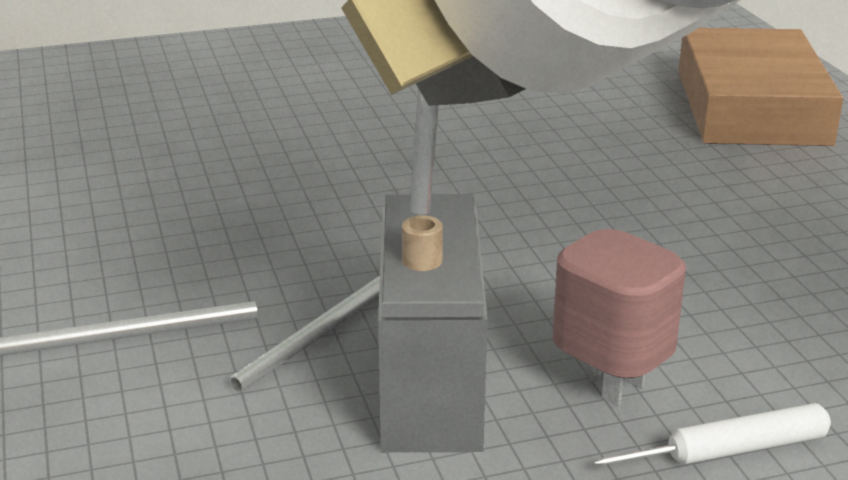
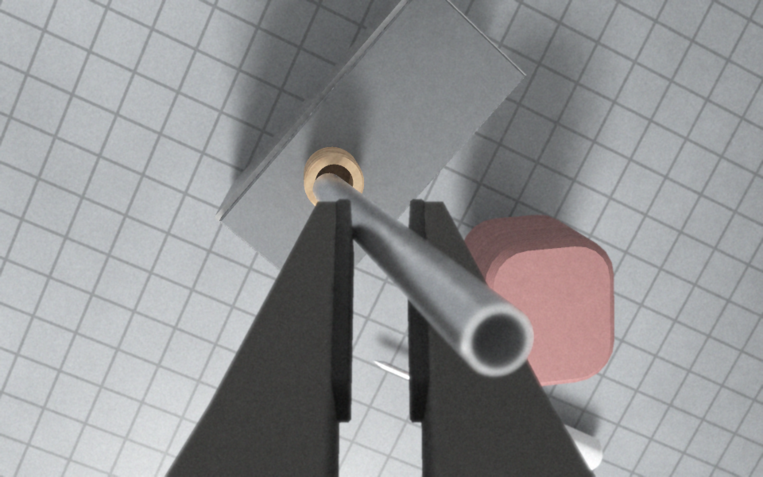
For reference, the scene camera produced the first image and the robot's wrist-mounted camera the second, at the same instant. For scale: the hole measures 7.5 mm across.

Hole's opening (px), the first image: (422, 224)
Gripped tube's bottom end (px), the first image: (419, 210)
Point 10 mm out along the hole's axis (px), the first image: (422, 193)
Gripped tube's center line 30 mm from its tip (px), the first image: (427, 110)
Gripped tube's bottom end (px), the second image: (328, 189)
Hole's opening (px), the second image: (334, 183)
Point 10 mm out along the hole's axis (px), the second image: (336, 191)
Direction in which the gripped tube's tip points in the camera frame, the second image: [-0.21, -0.19, 0.96]
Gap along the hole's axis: 5 mm
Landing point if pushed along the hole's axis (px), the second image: (327, 184)
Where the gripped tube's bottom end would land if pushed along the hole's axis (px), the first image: (419, 226)

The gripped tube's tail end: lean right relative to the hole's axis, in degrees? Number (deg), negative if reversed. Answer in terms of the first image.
4

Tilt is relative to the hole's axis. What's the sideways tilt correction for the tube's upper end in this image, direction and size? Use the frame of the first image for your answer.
Left, 4°

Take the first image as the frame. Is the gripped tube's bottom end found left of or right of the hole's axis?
Left

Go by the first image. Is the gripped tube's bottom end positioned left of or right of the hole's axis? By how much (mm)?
Left, 1 mm

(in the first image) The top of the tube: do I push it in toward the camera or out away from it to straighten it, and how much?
In toward the camera, 5 degrees

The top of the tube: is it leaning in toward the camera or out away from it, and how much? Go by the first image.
Out away from the camera, 5 degrees

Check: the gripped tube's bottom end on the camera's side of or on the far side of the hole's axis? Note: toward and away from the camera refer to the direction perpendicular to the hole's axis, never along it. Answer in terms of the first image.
Camera's side

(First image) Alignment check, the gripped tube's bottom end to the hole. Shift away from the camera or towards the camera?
Away

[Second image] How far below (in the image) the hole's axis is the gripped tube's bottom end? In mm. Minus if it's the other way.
0
